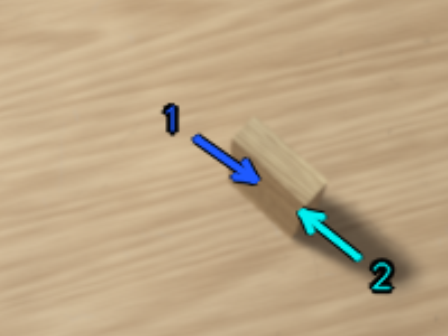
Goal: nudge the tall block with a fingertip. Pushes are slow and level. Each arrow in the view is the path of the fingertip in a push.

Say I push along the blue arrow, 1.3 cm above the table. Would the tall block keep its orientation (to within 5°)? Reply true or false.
true
